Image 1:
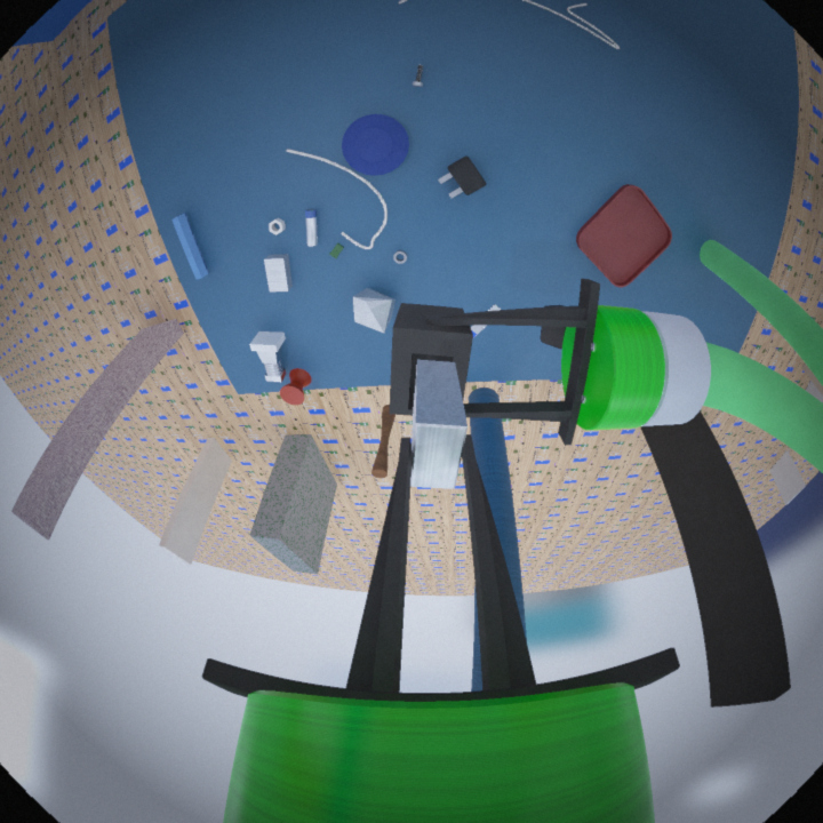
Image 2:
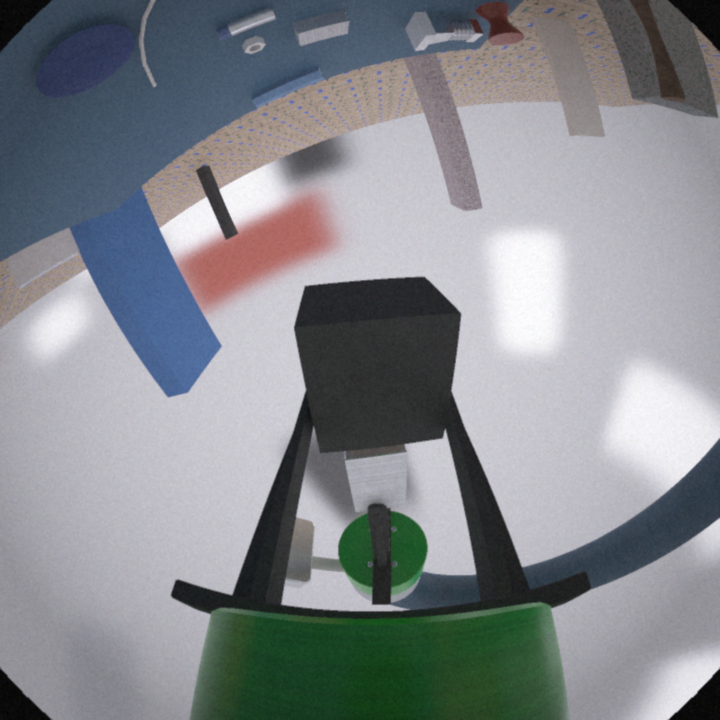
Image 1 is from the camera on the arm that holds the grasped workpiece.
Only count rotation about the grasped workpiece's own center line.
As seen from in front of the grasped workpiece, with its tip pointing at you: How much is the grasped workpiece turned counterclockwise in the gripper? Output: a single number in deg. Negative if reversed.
+8.0
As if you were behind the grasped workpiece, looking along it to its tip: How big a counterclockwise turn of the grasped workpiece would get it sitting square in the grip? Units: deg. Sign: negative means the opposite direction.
+8.0
